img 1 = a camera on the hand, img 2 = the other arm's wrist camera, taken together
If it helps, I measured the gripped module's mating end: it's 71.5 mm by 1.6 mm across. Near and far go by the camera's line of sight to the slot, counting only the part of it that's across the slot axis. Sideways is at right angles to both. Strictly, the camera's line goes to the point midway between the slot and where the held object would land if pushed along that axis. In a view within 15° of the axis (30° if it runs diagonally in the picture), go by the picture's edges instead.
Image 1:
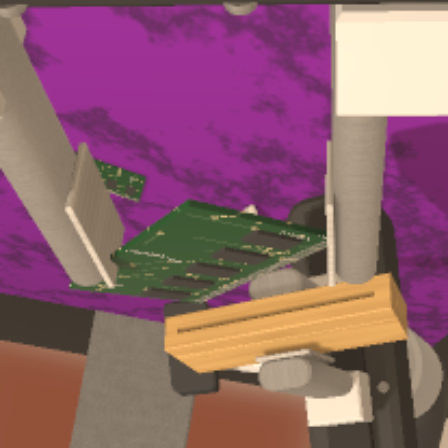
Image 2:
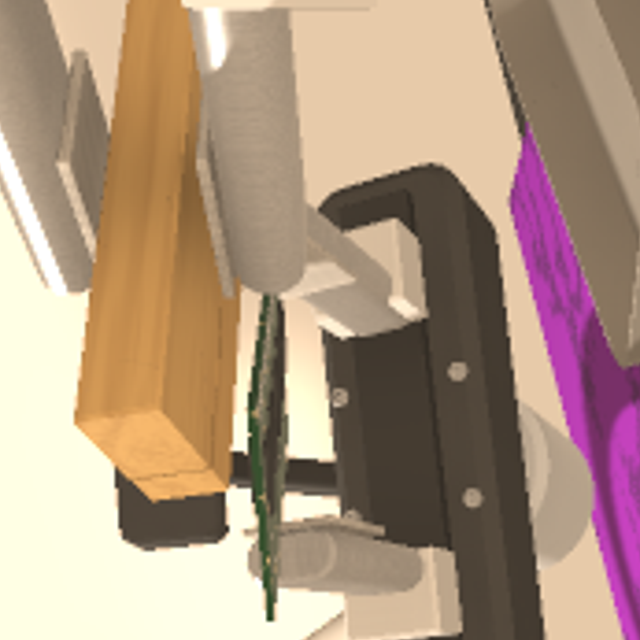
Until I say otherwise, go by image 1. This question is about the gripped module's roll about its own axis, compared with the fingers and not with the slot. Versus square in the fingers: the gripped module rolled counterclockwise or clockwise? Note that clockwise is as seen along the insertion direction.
counterclockwise
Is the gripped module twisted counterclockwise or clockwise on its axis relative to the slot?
clockwise
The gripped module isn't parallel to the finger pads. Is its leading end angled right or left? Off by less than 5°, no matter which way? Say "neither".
right
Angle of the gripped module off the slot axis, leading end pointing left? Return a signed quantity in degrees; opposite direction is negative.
-32
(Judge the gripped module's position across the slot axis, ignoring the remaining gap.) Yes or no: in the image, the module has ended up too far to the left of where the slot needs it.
No
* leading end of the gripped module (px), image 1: [261, 273]
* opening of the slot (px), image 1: [270, 313]
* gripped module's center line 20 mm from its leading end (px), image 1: [202, 264]
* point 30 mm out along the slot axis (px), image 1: [226, 267]
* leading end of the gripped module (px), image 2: [263, 316]
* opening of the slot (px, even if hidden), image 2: [208, 275]
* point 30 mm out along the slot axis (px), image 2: [271, 374]
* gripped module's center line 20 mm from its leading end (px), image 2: [271, 412]
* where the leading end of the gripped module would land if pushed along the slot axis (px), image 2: [218, 240]
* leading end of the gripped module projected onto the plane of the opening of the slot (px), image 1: [289, 305]
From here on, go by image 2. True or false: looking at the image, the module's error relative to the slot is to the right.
True
